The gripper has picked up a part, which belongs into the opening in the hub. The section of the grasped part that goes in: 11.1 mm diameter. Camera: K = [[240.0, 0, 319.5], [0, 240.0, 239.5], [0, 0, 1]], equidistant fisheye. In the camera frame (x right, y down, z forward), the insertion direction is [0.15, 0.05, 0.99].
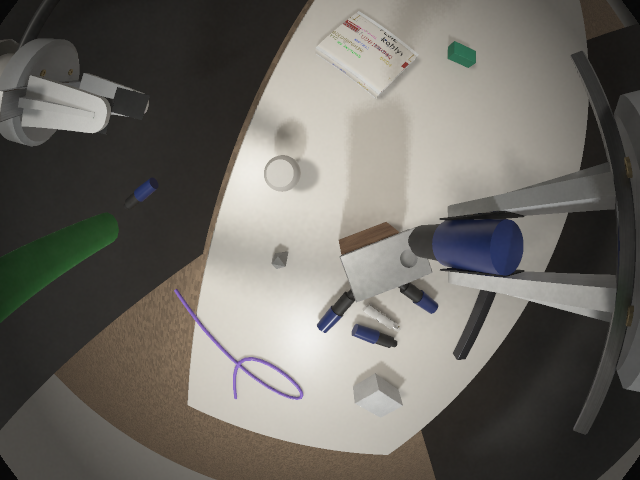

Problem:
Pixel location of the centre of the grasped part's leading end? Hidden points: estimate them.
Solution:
(416, 240)
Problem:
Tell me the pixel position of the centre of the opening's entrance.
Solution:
(408, 258)
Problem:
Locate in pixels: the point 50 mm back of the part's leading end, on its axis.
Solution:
(470, 244)
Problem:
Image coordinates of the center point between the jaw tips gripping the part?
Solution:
(453, 244)
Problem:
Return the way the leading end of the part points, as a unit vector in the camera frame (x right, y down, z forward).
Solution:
[-0.07, -0.03, 1.00]
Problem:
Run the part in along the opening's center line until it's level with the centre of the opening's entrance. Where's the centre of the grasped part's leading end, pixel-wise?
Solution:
(407, 242)
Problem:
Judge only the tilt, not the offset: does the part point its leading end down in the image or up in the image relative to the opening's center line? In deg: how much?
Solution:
Up, 4 degrees
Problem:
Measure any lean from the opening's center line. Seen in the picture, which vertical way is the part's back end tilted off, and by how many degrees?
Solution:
Down, 4°
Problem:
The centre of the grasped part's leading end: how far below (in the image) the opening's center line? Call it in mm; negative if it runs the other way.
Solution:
-10.9
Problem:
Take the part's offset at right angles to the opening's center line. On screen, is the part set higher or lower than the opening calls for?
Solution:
higher
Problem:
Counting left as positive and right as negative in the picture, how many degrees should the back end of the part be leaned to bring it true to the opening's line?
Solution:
12°
